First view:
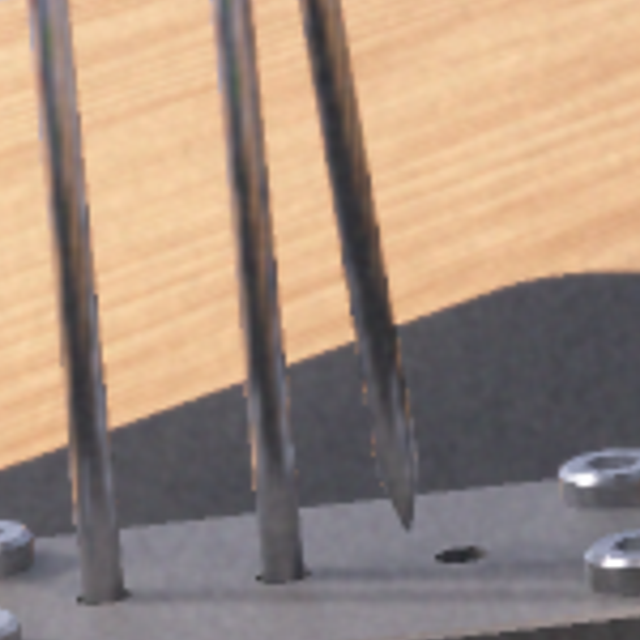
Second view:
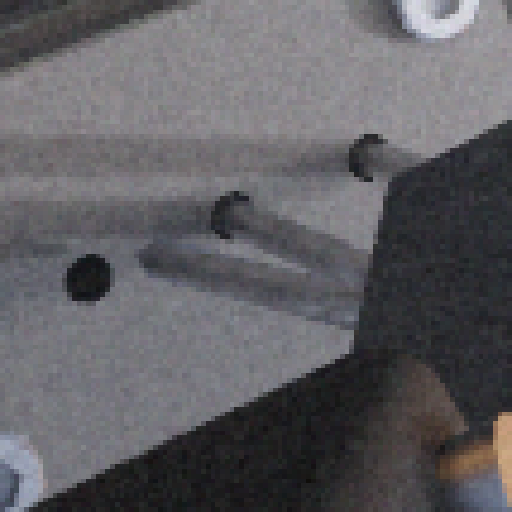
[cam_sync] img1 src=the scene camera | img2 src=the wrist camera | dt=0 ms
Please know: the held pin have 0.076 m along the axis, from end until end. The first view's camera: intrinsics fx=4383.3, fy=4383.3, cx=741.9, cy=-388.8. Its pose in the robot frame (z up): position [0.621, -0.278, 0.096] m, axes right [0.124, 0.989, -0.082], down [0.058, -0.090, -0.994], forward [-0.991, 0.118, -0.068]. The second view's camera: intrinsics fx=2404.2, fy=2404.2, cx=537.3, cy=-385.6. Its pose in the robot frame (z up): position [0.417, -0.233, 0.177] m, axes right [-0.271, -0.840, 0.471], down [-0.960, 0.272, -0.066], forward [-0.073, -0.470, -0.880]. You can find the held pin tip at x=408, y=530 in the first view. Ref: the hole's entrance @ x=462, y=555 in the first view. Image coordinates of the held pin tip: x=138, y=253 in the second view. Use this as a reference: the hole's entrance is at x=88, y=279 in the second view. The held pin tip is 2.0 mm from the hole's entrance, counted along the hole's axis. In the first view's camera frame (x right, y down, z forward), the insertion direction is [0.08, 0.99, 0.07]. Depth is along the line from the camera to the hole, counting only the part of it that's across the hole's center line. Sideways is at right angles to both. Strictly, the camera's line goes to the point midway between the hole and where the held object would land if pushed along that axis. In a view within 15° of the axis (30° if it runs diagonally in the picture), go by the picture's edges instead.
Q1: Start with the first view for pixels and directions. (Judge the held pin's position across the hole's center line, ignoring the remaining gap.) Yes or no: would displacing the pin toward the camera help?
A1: No
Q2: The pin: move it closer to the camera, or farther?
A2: Farther
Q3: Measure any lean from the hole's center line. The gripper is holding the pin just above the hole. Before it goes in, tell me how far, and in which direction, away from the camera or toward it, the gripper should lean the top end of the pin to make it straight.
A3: 3 degrees, away from the camera
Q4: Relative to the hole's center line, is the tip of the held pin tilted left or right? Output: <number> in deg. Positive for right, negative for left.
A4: 4
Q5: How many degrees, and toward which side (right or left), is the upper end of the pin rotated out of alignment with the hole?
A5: 4° to the left
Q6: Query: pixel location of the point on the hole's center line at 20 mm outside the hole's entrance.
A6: x=431, y=211
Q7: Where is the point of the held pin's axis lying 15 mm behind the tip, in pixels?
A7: x=366, y=277
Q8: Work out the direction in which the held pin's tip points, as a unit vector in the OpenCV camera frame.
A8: [0.15, 0.98, 0.12]
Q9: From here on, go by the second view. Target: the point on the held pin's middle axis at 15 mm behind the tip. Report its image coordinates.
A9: x=236, y=278
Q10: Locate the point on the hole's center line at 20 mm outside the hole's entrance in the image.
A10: x=198, y=342
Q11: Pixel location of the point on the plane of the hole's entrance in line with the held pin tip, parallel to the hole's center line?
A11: x=128, y=248
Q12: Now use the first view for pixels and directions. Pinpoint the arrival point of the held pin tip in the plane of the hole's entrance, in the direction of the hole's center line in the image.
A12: x=411, y=565
